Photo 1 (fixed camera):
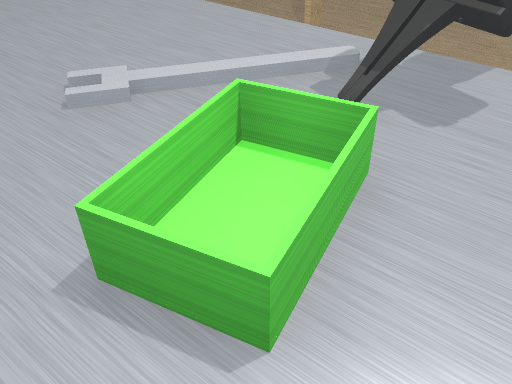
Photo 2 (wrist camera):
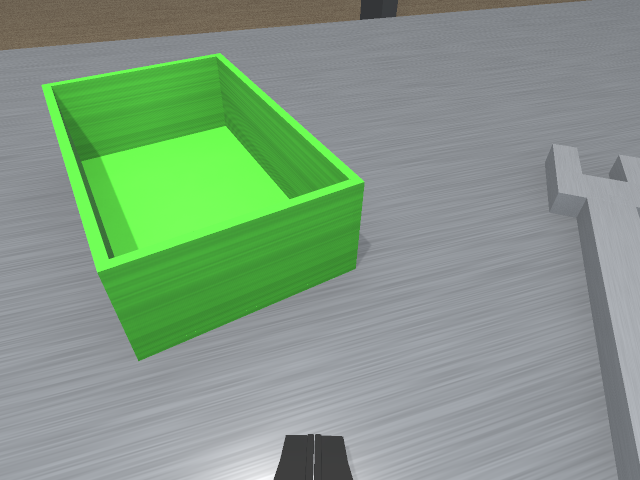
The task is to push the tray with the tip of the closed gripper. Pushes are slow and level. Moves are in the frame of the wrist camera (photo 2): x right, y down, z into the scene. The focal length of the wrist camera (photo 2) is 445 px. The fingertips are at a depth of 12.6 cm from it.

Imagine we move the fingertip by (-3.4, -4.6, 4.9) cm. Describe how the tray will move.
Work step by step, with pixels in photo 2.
The push goes from (314, 443) to (229, 269).
In photo 2, it goes mostly up.
The center of mass is at (191, 182). Projected to the push's height, it's at (192, 188).
The push's line passes through the center of mass.
Pushing up, through the center of mass, slides it with almost no turn.
Answer: It slides along with almost no turn.

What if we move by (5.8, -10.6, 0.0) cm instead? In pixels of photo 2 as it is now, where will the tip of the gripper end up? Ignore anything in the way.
(518, 69)
